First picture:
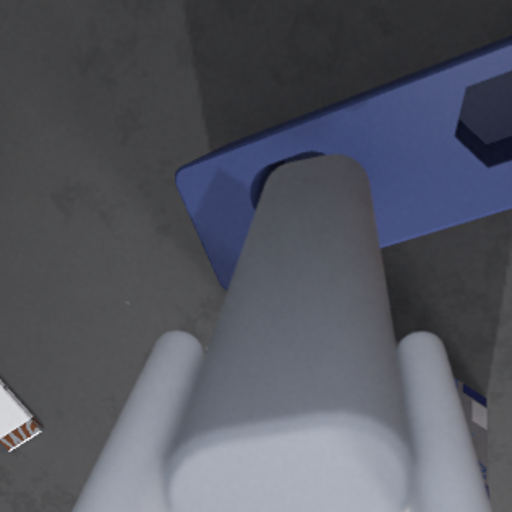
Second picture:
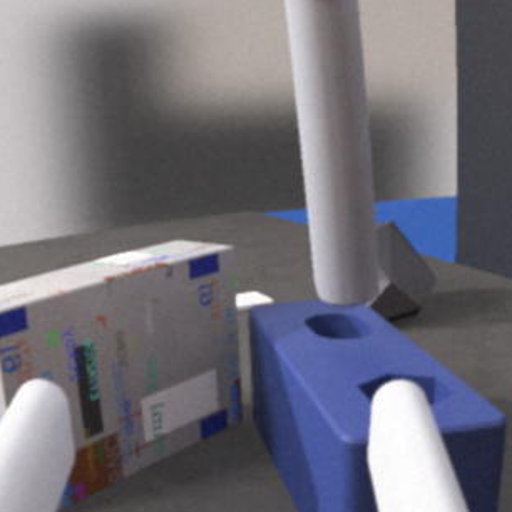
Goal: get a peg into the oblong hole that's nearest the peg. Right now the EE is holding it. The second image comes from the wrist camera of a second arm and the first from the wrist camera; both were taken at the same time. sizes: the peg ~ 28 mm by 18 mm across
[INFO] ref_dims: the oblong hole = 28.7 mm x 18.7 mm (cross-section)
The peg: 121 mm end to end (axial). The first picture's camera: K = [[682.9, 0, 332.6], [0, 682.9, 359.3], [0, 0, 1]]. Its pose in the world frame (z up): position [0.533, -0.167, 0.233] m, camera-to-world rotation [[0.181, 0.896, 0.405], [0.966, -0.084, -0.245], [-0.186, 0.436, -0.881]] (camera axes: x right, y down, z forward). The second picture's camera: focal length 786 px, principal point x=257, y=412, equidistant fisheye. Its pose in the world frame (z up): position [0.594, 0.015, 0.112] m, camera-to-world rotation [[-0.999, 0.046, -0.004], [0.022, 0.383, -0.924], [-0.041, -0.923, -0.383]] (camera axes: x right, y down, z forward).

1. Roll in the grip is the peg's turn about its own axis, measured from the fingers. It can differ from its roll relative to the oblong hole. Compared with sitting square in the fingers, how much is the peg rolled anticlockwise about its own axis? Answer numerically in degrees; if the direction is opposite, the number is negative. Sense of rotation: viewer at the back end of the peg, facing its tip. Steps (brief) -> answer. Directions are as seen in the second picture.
Across its tip, its midline runs from x=320, y=291 to x=372, y=285
Square in the fingers, that would run from x=320, y=288 to x=373, y=287
So it's rolled about 11° anticlockwise
So: +11
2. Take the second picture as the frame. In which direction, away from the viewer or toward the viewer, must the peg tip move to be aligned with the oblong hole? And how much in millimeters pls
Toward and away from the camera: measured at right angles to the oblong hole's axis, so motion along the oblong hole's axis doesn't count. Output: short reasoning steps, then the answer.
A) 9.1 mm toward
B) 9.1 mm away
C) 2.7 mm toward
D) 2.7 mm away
The second picture: tip at x=346, y=288, oblong hole at x=338, y=325
The first picture: tip at x=316, y=191, oblong hole at x=297, y=190
Let g be the gap along the axis, d the offset away from the second picture's camera, and s the offset to the right in the second picture
s ≈ 2.7 mm
In the second picture it looks 11.2 mm out along the axis: 0.96 g + 0.28 d = 11.2
In the first picture it looks -3.7 mm out along the axis: 0.32 g + 0.73 d - 0.6 s = -3.7
Solving: g = 14.3 mm, d = -9.1 mm
So: B
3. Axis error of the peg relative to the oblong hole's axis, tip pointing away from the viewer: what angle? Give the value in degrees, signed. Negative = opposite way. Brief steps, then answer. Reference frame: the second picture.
If it were straight, the peg would be seen about 76° from end-on
It's seen about 66° from end-on
Its back end leans 76 - 66 = 10° toward the viewer, so its tip points away from the viewer
So: +10
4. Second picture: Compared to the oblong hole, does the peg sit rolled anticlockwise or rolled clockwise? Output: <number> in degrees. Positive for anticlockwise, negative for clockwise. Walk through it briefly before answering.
Across its tip, its midline runs from x=320, y=291 to x=372, y=285
Matched to the oblong hole, that would run from x=321, y=292 to x=371, y=283
So it's rolled about 9° clockwise
So: -9
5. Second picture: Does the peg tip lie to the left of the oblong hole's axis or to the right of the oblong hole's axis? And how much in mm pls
Right, 2.7 mm
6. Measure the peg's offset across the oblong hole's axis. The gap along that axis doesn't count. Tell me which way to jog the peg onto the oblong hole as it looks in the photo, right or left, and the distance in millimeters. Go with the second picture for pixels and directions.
Left, 2.7 millimeters
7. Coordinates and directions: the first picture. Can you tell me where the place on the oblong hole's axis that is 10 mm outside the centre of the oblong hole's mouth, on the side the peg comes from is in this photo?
x=288, y=198
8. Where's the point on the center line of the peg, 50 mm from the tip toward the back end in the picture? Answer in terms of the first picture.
x=310, y=260
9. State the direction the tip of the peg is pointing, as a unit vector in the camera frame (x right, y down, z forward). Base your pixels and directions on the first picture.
[0.01, -0.49, 0.87]
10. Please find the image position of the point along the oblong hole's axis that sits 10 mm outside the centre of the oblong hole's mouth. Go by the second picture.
x=337, y=294
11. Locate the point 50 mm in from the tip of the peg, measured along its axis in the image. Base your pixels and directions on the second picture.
x=333, y=122
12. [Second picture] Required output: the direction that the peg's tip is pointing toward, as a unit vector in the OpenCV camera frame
[0.12, 0.84, 0.53]
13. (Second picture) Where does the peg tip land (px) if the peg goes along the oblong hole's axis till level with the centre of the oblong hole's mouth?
x=346, y=334
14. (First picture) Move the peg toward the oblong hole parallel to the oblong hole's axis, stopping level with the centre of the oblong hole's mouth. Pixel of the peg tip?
x=327, y=180
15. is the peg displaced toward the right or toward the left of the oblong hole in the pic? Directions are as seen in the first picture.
toward the right
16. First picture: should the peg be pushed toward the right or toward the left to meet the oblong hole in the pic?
toward the left
